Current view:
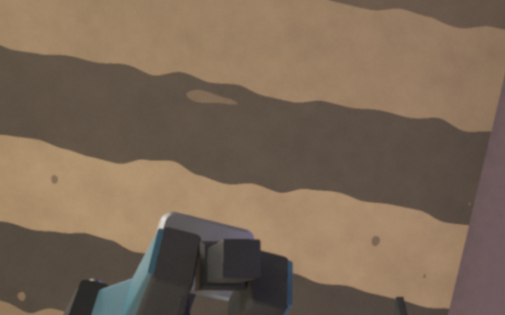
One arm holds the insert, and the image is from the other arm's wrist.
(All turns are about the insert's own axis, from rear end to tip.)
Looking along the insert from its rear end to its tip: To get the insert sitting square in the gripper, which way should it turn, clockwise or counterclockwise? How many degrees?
13.3° counterclockwise
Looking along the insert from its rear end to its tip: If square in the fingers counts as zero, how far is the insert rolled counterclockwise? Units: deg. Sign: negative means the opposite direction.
-13.3
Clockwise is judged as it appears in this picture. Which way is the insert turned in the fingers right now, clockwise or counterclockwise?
counterclockwise
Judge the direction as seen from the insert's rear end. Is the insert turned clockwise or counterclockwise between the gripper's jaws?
clockwise
